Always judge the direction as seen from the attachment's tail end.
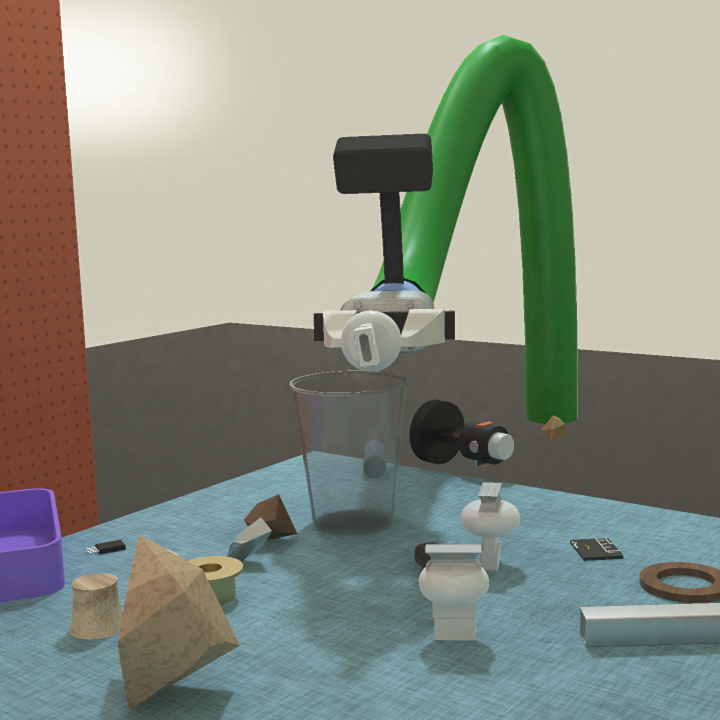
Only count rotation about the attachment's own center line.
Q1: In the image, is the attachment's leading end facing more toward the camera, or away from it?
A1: Toward

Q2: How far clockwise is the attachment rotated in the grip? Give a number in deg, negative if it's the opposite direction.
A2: 9

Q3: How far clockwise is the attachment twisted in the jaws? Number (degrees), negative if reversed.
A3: 9
